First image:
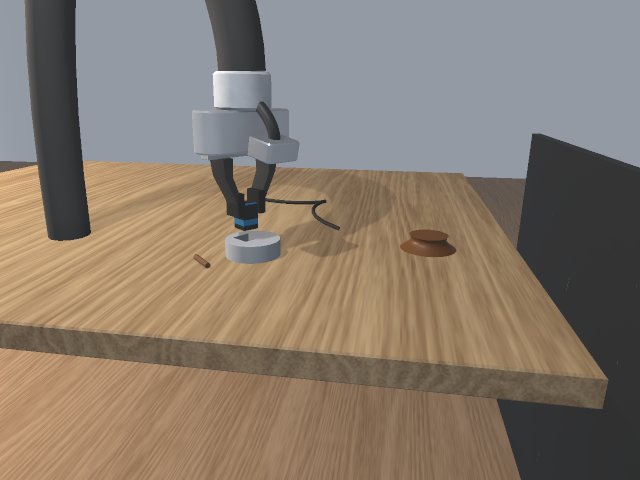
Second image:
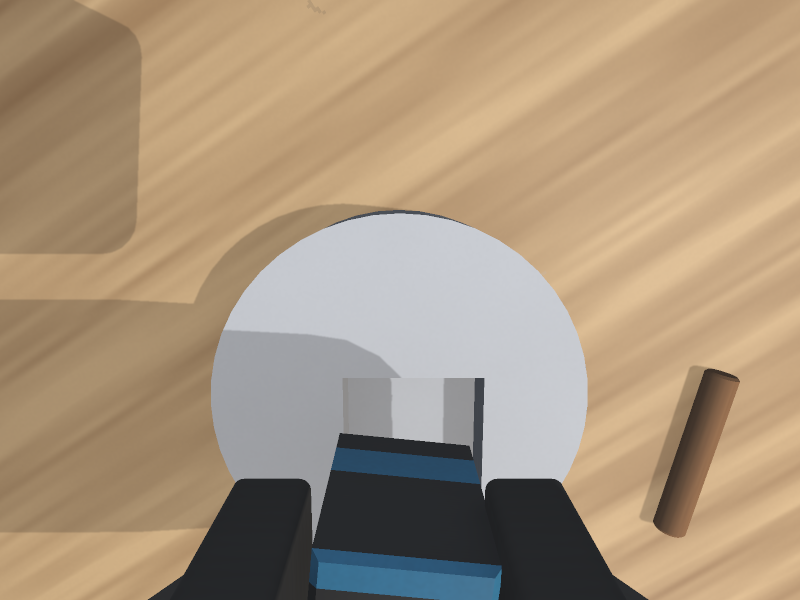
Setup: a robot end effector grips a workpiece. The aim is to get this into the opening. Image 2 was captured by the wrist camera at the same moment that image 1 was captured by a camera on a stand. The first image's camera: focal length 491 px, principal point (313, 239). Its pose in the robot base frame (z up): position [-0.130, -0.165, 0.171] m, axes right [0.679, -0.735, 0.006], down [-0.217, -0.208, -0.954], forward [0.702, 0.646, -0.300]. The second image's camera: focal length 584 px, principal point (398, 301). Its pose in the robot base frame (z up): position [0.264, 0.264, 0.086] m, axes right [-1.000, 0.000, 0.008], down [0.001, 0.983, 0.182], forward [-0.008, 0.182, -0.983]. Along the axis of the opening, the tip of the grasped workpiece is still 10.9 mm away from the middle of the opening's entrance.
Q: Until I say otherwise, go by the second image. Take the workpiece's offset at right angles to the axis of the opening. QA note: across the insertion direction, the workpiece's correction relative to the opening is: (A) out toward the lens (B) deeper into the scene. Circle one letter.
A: A

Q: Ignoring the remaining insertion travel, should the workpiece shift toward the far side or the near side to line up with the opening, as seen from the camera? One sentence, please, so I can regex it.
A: It should shift toward the near side.

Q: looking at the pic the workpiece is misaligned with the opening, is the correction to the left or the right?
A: to the right

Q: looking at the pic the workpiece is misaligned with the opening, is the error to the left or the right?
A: to the left

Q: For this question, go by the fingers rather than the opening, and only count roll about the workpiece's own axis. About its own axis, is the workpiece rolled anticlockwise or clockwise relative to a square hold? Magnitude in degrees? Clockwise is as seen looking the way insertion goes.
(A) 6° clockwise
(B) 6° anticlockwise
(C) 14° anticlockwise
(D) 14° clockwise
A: A

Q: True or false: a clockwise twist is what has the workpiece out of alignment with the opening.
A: True

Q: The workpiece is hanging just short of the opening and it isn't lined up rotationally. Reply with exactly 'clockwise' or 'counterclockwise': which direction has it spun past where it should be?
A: clockwise
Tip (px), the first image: (246, 228)
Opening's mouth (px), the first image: (247, 237)
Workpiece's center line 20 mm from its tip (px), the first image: (245, 213)
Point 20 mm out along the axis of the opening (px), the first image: (246, 222)
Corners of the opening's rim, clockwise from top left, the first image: (232, 237), (248, 233), (261, 237), (245, 241)
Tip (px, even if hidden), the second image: (398, 496)
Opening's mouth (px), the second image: (413, 444)
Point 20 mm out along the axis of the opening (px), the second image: (417, 498)
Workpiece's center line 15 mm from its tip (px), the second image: (398, 547)
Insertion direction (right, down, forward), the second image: [-0.01, -0.18, 0.98]
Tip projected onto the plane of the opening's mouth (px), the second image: (397, 467)
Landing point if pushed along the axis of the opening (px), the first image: (246, 236)

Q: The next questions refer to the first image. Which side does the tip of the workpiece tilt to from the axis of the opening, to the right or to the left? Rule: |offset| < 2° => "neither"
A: neither

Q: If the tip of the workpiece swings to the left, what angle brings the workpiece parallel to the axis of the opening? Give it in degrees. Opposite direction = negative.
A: 0
